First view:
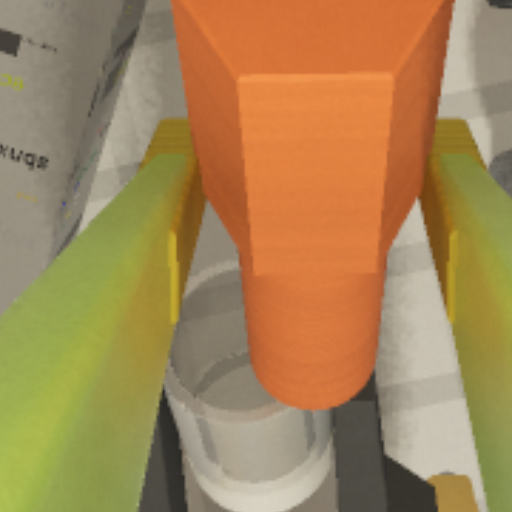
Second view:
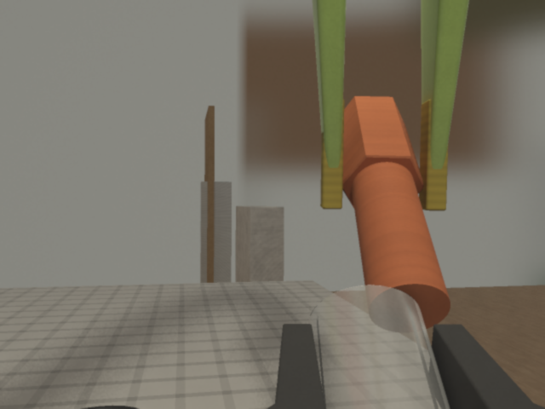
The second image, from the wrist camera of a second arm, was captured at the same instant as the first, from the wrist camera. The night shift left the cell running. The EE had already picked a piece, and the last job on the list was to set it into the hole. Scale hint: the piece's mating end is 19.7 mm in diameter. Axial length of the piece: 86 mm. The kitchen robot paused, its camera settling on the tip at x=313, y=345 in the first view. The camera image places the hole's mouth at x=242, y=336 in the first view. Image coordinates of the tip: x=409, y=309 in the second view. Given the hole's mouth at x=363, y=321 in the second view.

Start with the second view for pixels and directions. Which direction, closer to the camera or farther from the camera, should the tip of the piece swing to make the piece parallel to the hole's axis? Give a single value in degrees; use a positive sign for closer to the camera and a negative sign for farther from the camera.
1
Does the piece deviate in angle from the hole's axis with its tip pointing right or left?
Left
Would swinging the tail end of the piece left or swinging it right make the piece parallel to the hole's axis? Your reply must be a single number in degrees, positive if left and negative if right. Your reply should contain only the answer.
3
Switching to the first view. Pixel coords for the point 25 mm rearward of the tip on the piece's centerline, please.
x=313, y=270
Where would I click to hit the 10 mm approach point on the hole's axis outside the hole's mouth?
x=236, y=306
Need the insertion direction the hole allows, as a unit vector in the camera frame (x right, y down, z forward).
[0.04, 0.68, 0.73]
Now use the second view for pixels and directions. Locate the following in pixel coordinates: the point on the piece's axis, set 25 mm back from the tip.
x=393, y=237
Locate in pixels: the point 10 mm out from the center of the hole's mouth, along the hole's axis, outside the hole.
x=358, y=289
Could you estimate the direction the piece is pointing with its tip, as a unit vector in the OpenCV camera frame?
[-0.04, 0.66, -0.75]
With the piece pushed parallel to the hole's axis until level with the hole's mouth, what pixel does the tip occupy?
x=410, y=314
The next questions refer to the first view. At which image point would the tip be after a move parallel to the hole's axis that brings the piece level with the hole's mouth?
x=313, y=349
